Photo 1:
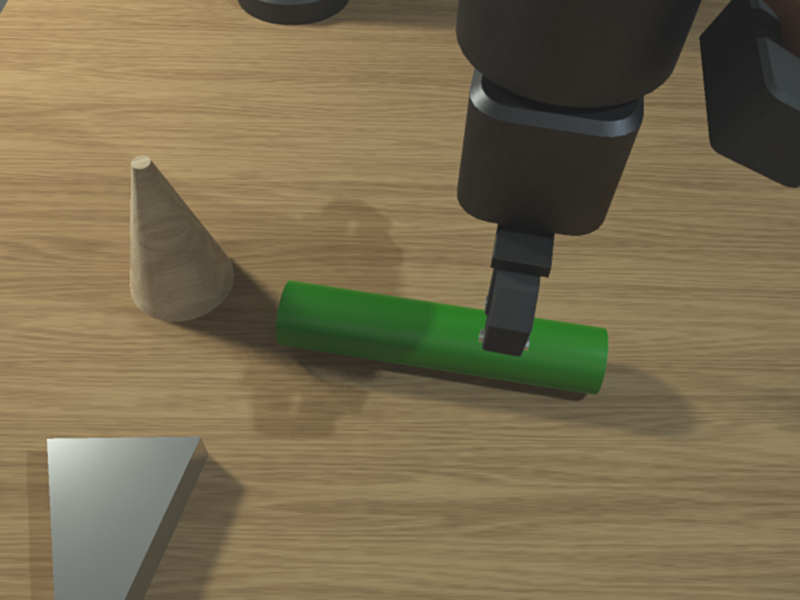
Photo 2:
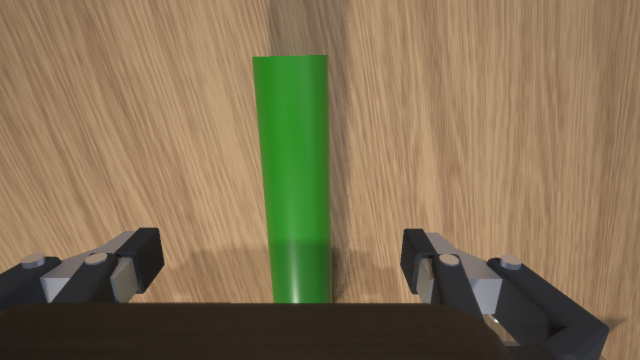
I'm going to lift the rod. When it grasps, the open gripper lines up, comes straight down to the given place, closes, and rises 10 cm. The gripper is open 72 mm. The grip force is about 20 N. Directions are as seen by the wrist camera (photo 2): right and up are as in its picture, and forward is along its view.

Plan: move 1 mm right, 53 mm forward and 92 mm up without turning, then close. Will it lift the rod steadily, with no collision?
No.

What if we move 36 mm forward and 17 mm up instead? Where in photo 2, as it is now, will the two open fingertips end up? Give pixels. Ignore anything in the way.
(203, 187) and (380, 188)

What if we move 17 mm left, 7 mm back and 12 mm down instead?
(92, 292) and (348, 293)

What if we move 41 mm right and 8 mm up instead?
(300, 220) and (538, 221)

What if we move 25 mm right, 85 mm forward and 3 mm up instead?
(278, 210) and (409, 211)
